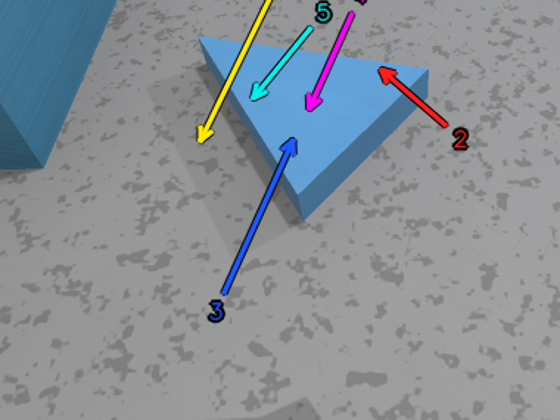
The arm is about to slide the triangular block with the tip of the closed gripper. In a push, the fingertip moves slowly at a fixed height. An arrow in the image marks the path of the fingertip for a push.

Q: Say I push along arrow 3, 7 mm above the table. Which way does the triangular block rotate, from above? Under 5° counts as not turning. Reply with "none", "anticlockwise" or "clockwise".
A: anticlockwise
